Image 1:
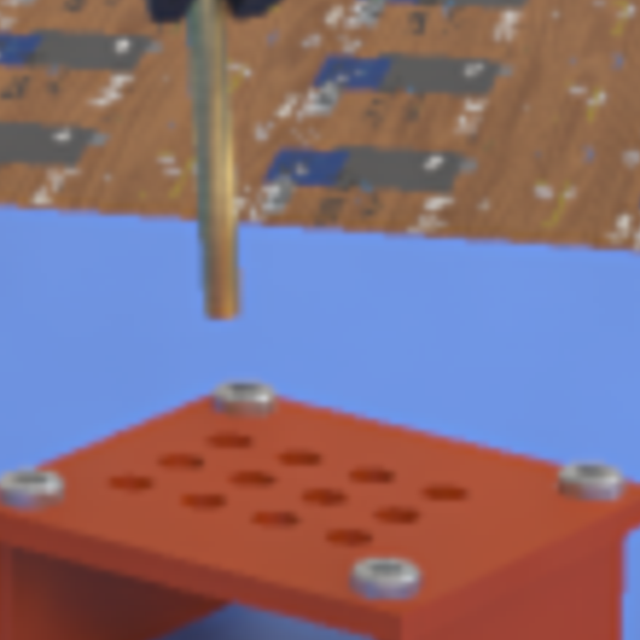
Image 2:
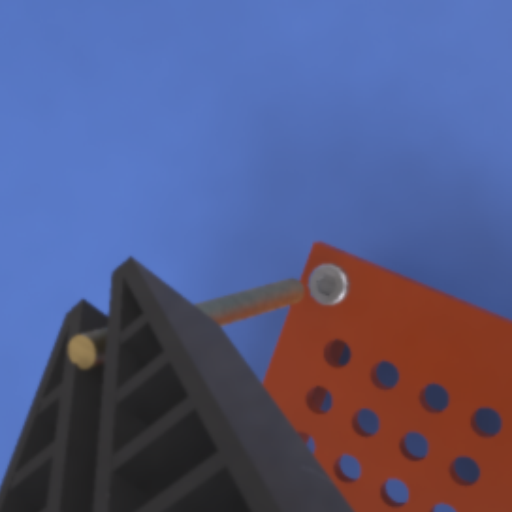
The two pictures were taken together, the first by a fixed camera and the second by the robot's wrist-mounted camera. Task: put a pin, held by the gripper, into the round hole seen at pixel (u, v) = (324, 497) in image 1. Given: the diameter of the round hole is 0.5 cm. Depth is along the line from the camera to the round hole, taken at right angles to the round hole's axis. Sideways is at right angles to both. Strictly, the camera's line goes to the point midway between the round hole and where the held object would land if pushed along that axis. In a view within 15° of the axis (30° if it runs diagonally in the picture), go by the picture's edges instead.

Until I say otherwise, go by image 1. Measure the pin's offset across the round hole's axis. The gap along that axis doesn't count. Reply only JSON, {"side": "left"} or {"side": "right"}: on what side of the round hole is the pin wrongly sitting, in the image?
{"side": "left"}

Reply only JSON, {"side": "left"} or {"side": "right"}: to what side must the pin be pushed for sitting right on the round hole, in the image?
{"side": "right"}

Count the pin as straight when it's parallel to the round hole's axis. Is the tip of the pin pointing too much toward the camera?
No

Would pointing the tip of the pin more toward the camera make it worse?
No

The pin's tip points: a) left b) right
b

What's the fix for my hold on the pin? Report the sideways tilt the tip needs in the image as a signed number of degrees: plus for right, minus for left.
-5°

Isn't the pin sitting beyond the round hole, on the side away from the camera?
Yes

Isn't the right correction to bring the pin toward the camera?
Yes

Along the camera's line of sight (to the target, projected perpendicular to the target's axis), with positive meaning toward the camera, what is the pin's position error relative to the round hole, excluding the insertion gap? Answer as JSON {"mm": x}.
{"mm": -29.3}
